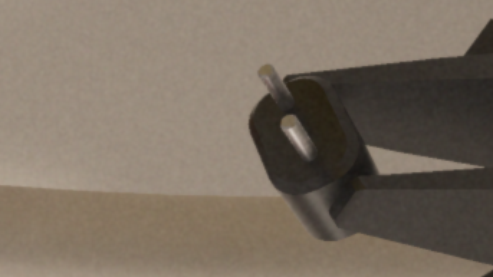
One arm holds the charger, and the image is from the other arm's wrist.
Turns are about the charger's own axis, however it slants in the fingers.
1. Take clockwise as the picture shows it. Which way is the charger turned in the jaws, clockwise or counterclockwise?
Clockwise
